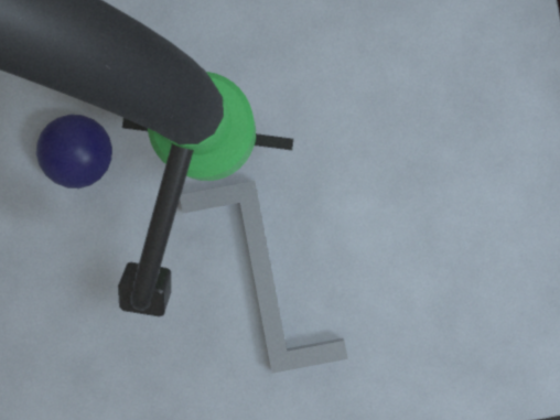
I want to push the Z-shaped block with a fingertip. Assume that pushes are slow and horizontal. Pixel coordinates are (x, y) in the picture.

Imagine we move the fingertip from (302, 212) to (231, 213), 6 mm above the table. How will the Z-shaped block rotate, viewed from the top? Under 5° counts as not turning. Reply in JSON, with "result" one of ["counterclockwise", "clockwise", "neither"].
{"result": "counterclockwise"}
